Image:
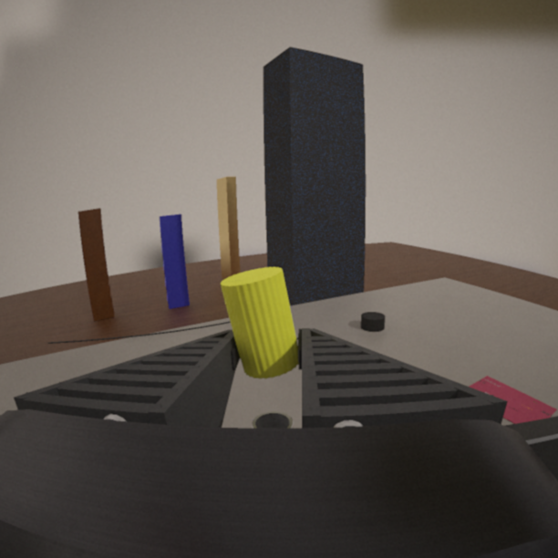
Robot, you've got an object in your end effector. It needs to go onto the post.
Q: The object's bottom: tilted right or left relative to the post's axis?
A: right

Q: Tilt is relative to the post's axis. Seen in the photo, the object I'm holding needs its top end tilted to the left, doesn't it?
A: No

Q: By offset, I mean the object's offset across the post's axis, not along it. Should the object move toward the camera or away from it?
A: toward

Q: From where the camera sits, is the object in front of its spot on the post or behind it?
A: behind
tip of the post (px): [272, 422]
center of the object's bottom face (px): [272, 363]
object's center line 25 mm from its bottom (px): [254, 291]
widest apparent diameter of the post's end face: 42 px
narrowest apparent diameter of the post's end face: 25 px
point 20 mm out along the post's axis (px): [268, 366]
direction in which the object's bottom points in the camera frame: [0.18, 0.92, 0.34]
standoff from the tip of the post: 14.0 mm
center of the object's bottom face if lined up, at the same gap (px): [269, 384]
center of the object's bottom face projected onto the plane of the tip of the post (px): [274, 399]
